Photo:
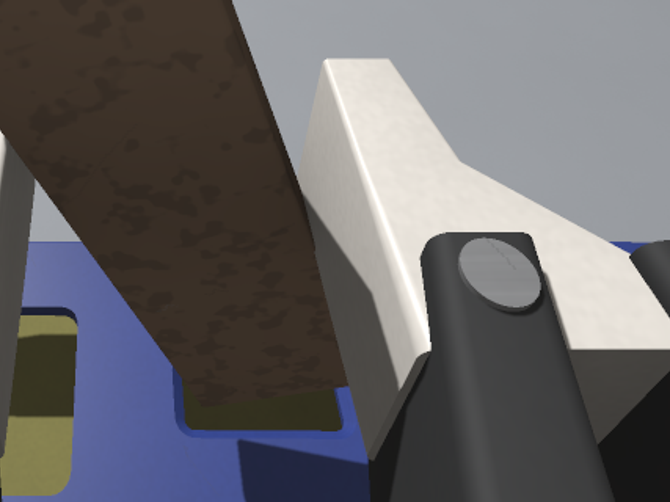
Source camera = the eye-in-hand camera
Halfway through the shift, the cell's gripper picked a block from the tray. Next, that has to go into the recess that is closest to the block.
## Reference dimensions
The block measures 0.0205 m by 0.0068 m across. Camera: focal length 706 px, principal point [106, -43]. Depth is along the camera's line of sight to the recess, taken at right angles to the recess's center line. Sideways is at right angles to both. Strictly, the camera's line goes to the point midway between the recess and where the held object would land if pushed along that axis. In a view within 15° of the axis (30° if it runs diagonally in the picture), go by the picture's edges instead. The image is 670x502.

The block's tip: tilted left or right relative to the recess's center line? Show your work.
Tip at [277, 368]
50 mm back along its center line: [148, 127]
If it were straight, that would be at [350, 96]
The difference has a component of 182.6 px left
At about 11.97 px/mm, that's 182.6 / 11.97 = 15.3 mm
Its tail end leans asin(15.3 / 50) = 18° that way, so its tip points right
Answer: right
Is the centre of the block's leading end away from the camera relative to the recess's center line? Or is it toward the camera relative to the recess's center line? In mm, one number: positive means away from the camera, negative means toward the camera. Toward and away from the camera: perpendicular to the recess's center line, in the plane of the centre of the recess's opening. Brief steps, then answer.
Tip at [277, 368], recess at [261, 393]
Gap along the axis ≈ 14.1 mm
Pushed straight in, it lands at [265, 415]
Its miss has a component of 19.0 px toward the camera
Scale that way ≈ 7.4 px/mm
Offset = 19.0 / 7.4 = 2.6 mm
Answer: -2.6
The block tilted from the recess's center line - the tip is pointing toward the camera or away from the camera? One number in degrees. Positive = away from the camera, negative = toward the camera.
9
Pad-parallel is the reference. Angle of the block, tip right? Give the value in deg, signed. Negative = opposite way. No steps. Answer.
20
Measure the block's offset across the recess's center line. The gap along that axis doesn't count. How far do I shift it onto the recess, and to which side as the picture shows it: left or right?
1.2 mm to the left
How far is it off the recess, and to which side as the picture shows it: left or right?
1.2 mm to the right
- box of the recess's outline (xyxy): [181, 361, 347, 427]
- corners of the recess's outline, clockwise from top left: [181, 361], [332, 362], [347, 427], [185, 425]
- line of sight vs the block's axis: 24°
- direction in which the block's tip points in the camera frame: [0.36, 0.75, 0.56]
